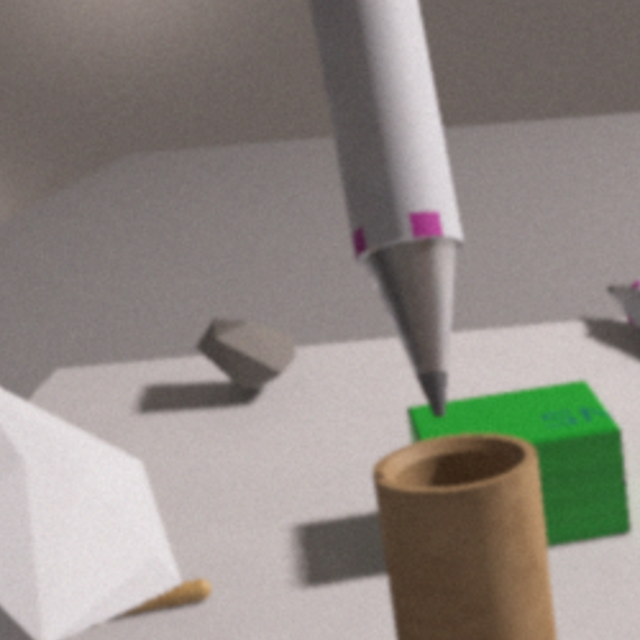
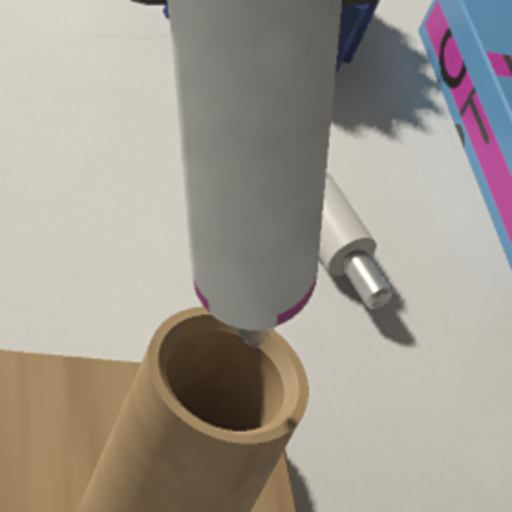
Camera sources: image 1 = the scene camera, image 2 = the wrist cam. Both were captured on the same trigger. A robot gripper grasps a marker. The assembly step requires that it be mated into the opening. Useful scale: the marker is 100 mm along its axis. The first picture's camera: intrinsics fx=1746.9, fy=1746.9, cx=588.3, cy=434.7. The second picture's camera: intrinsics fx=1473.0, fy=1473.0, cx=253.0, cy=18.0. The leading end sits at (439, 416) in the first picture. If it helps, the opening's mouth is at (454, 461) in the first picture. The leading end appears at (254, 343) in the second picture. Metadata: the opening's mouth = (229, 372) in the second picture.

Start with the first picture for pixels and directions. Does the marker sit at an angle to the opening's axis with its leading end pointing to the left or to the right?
right
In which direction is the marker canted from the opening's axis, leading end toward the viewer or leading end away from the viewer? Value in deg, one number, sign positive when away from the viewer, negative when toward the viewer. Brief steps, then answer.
If it were straight, the marker would be seen about 72° from end-on
It's seen about 99° from end-on
Its top leans 99 - 72 = 27° away from the viewer, so its leading end points toward the viewer
Answer: -27
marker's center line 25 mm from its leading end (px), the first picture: (404, 224)
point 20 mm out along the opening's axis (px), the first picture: (434, 309)
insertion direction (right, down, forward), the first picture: [0.10, 0.94, 0.33]
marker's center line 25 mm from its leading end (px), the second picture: (254, 255)
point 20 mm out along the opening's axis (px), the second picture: (282, 262)
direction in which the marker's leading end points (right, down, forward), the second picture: [0.00, 0.55, 0.83]
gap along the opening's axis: 6.4 mm
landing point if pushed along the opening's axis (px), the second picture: (237, 376)
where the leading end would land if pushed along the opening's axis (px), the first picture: (446, 463)
